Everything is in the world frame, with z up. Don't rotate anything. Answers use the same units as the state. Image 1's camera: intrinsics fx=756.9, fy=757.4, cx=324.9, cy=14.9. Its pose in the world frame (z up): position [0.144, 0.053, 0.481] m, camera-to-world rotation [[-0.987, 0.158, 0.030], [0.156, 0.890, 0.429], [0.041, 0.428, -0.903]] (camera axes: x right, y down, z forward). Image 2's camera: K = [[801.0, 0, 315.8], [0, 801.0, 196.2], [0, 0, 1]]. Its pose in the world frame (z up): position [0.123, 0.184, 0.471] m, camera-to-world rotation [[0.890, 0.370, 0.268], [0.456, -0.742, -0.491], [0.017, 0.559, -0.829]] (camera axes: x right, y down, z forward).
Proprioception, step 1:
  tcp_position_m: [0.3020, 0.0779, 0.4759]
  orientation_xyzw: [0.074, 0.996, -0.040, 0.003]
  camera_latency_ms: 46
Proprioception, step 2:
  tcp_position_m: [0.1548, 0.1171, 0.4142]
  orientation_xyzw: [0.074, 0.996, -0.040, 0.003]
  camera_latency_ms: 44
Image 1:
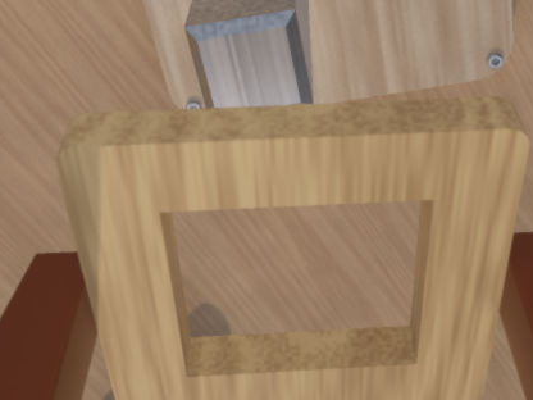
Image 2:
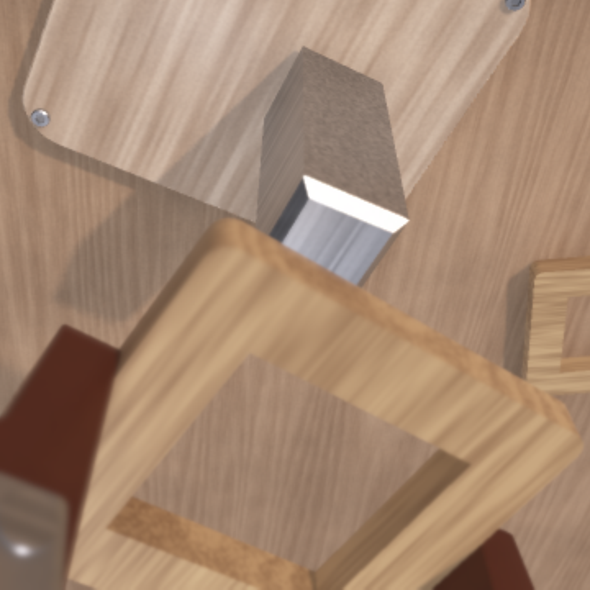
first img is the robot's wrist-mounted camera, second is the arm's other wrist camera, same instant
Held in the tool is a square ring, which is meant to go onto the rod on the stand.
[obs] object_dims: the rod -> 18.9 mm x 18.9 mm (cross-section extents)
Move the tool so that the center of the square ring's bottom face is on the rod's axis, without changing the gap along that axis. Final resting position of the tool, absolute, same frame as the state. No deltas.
[0.1626, 0.1159, 0.4142]
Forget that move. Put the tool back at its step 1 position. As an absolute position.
[0.3020, 0.0779, 0.4759]
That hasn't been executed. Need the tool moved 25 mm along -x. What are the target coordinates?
[0.1298, 0.1171, 0.4142]
